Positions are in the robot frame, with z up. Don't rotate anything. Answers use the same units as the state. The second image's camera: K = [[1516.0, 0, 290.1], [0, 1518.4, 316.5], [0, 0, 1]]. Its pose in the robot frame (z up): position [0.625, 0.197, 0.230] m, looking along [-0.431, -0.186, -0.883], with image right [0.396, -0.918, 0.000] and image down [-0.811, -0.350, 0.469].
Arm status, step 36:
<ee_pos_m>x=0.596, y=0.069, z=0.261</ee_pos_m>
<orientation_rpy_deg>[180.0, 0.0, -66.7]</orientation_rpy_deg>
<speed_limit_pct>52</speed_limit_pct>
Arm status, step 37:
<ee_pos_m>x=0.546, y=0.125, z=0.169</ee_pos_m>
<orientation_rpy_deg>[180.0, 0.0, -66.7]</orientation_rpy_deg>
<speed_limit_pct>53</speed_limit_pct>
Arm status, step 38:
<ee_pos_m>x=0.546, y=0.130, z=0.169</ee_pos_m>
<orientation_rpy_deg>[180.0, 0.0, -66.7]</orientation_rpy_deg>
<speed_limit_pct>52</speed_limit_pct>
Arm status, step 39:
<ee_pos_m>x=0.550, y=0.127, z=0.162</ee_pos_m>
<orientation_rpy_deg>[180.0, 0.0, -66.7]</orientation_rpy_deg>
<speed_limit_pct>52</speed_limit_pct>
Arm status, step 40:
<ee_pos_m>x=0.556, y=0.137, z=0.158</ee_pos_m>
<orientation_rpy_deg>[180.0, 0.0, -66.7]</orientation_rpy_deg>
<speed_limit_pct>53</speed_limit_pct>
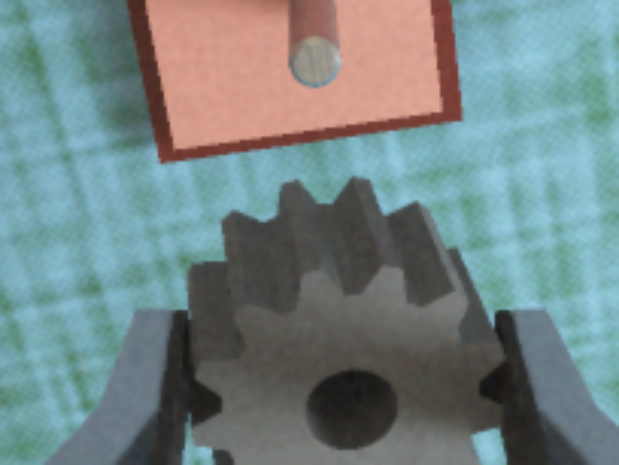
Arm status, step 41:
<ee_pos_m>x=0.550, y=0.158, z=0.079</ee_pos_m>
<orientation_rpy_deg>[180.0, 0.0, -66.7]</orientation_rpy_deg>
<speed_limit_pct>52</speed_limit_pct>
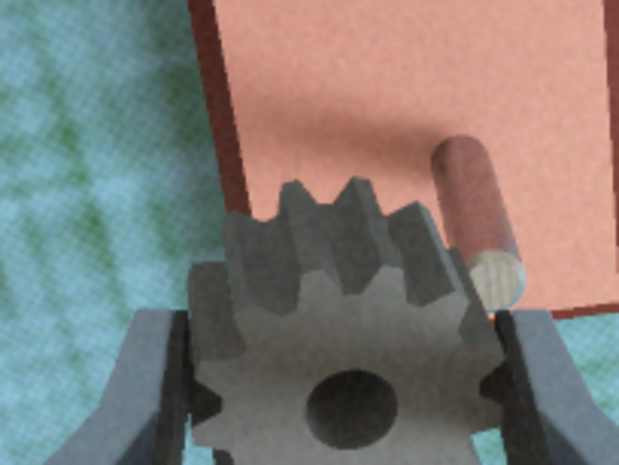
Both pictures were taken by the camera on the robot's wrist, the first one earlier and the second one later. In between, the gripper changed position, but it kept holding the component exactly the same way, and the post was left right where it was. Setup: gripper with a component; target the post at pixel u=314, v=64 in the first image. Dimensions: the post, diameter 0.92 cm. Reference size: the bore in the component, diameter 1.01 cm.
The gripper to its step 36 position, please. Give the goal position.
x=0.596, y=0.069, z=0.261

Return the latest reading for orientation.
[180.0, 0.0, -66.7]

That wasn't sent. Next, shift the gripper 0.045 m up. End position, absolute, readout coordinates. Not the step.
x=0.550, y=0.158, z=0.124
